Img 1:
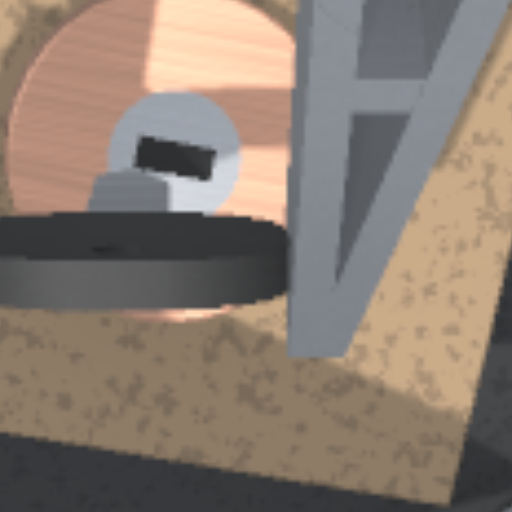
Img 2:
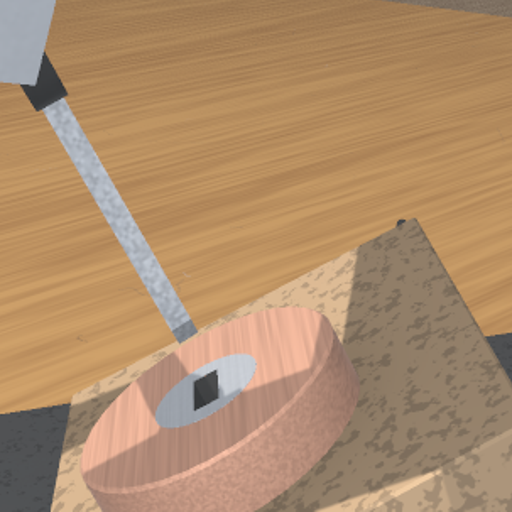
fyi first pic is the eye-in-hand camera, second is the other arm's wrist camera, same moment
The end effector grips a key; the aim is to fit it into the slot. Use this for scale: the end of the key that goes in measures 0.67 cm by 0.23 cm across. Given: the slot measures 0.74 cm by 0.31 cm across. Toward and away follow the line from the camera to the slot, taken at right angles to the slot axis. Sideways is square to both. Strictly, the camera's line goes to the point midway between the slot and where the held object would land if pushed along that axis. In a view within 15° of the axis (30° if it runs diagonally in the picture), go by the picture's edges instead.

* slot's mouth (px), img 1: (174, 158)
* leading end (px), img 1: (135, 183)
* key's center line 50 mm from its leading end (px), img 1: (120, 274)
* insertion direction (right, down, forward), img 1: [-0.11, -0.30, 0.95]
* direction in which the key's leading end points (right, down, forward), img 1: [0.00, -0.28, 0.96]
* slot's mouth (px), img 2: (206, 389)
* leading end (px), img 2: (186, 334)
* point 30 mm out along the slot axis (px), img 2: (79, 163)
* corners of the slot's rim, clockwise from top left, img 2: (193, 381), (217, 369), (219, 398), (194, 411)
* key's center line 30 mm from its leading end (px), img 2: (52, 102)
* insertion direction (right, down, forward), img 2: [0.42, 0.88, 0.21]
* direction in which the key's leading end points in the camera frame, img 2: [0.39, 0.86, 0.32]
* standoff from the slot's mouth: 9 mm
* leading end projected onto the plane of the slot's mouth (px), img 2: (222, 399)
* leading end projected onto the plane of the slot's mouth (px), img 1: (126, 170)
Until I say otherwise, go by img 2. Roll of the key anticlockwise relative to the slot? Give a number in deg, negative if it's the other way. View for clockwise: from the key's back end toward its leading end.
11
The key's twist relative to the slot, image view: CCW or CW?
CCW
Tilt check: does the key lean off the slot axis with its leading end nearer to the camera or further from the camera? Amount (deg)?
further, 6 deg
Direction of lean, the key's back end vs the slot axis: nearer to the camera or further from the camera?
nearer
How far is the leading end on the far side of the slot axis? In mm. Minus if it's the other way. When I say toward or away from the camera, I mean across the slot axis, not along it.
-5
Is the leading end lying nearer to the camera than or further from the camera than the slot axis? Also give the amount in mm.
nearer, 5 mm
